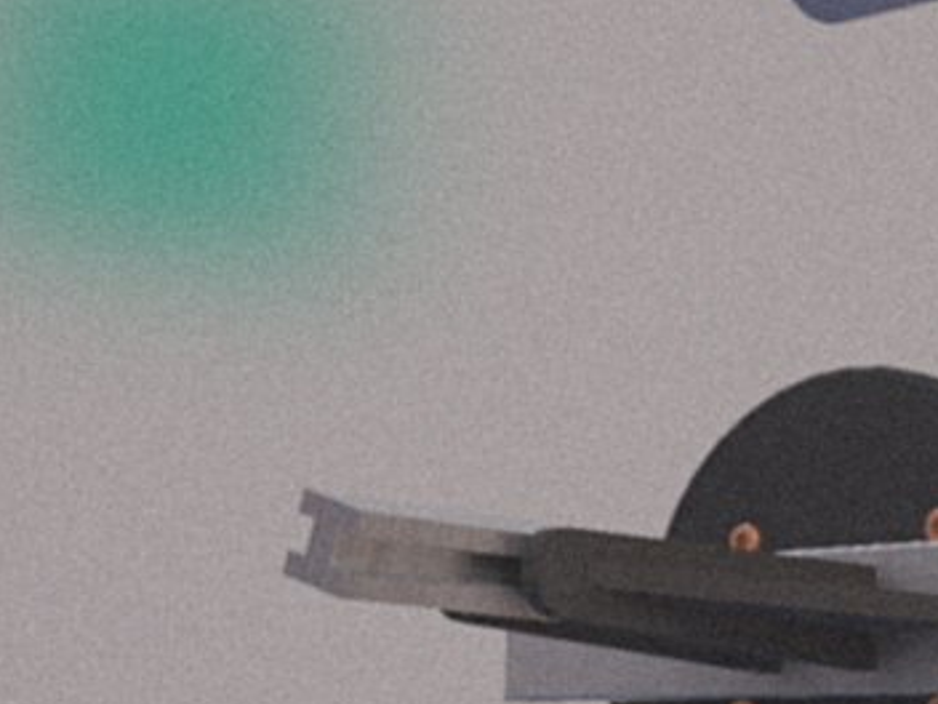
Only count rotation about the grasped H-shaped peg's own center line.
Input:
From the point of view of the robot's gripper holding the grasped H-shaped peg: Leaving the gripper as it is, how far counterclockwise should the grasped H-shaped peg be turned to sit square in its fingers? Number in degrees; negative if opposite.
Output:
-19

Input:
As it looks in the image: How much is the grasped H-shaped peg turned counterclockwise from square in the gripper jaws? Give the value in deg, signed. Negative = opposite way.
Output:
-19

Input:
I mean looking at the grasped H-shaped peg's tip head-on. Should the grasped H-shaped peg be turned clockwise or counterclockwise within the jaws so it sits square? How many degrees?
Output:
counterclockwise, 19 deg

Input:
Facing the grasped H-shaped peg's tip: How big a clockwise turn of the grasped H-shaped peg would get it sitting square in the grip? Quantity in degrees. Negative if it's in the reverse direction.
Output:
-19
